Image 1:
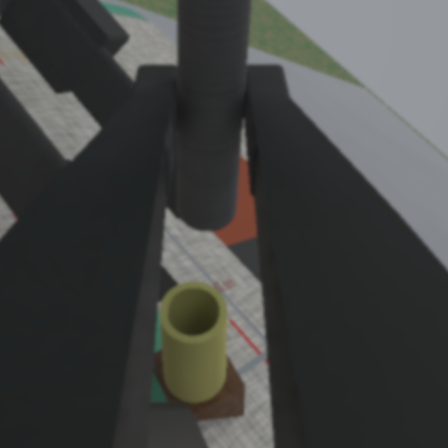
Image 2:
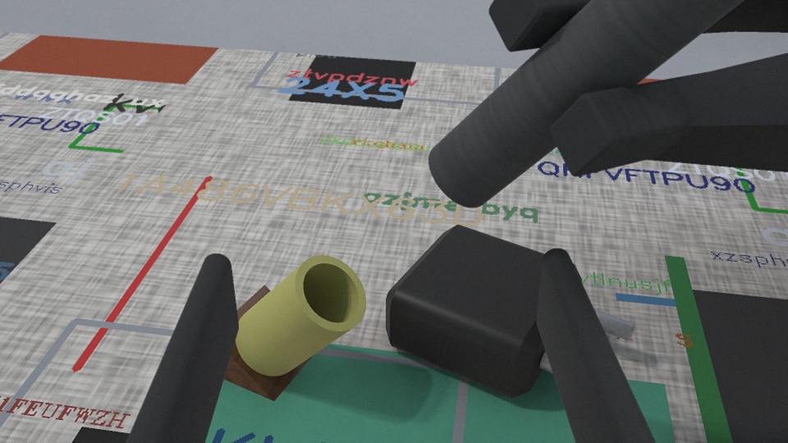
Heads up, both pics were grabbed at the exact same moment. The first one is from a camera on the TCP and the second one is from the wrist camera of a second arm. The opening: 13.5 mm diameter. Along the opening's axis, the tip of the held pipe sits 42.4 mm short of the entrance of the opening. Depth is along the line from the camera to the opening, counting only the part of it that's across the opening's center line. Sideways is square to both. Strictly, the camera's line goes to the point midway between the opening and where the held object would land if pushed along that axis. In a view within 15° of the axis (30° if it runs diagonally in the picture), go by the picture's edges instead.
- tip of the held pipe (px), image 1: (206, 207)
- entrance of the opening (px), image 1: (193, 311)
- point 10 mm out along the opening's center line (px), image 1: (192, 287)
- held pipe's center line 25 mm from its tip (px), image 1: (209, 124)
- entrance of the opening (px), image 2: (331, 292)
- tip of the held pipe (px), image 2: (459, 175)
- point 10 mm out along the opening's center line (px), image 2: (357, 272)
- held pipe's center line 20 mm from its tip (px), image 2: (538, 107)
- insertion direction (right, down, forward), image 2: [-0.57, 0.46, 0.68]
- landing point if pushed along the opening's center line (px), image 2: (333, 275)
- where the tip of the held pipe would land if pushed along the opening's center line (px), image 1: (207, 318)
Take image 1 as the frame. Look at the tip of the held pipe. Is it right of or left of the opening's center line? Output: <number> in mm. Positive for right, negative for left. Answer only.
+3.5
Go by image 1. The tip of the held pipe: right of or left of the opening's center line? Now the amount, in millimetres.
3.5 mm right
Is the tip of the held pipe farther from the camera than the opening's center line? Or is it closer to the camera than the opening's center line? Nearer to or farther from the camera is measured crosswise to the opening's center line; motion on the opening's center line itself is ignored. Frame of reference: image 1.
closer
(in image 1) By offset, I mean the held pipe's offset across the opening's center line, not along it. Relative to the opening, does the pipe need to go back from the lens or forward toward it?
Back from the lens, 2.1 mm.
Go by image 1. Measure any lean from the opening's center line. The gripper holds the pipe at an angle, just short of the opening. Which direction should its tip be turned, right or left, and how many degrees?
Right, 2 degrees
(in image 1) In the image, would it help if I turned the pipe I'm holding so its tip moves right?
Yes
